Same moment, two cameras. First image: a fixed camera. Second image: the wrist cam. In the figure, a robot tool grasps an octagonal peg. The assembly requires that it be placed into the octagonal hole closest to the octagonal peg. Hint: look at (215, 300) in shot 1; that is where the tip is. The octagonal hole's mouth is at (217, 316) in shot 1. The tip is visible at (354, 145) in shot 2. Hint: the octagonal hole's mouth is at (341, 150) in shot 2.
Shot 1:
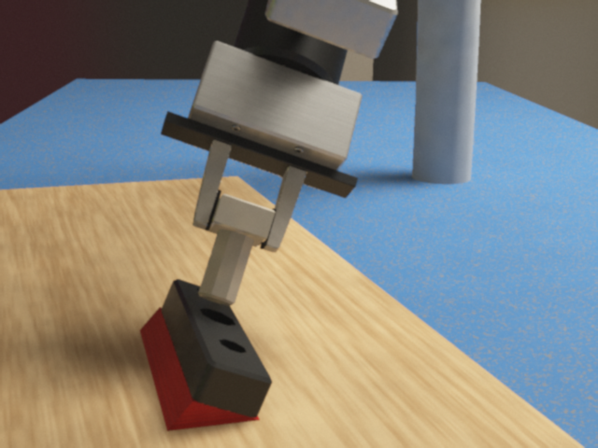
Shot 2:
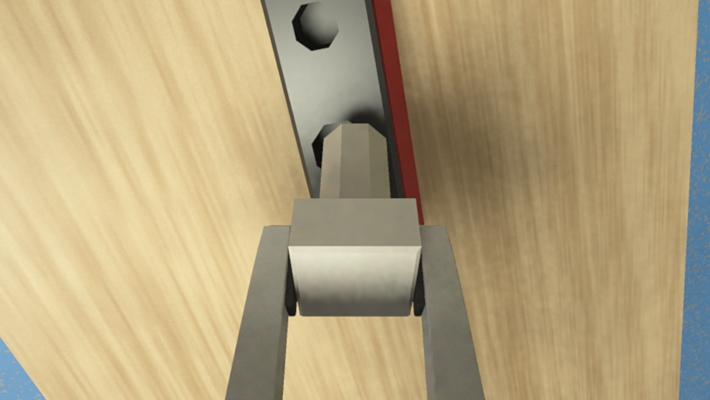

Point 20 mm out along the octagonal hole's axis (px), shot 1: (233, 281)
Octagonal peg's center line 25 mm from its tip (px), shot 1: (230, 253)
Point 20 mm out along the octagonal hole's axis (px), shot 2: (335, 172)
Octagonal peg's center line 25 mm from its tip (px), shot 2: (354, 206)
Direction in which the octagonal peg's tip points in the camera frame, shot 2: [0.00, -0.72, 0.69]
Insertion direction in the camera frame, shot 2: [0.06, -0.41, 0.91]
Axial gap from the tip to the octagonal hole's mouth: 8.7 mm
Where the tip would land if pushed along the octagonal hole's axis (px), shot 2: (356, 137)
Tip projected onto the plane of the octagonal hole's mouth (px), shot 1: (208, 316)
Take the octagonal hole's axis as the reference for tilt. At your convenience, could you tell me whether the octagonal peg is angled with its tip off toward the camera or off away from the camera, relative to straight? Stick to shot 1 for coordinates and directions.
Toward
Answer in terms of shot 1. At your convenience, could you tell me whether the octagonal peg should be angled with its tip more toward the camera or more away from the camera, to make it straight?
Away
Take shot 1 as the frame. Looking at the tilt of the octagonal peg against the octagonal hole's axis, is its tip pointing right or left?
Right
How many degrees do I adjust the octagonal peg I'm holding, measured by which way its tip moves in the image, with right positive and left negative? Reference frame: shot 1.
-5°
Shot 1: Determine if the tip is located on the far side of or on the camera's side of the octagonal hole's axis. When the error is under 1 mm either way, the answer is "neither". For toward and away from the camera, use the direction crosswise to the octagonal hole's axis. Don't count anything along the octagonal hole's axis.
Camera's side
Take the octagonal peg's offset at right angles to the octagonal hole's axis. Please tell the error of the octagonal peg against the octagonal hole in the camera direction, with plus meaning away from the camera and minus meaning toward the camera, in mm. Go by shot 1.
-4.9 mm
